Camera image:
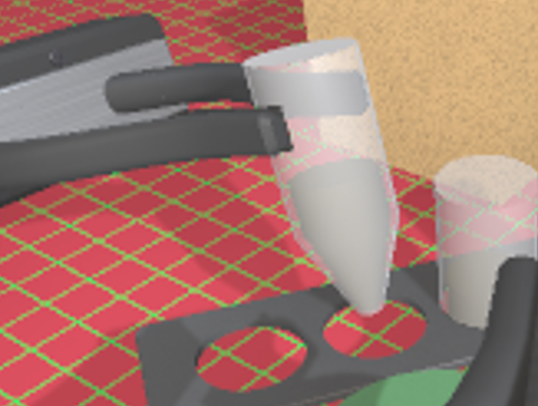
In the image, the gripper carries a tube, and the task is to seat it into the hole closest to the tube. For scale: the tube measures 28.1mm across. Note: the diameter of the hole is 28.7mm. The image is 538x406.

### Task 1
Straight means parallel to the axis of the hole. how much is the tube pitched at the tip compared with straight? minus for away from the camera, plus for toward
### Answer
+15°
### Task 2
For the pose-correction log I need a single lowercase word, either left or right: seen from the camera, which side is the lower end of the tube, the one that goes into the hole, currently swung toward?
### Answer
right
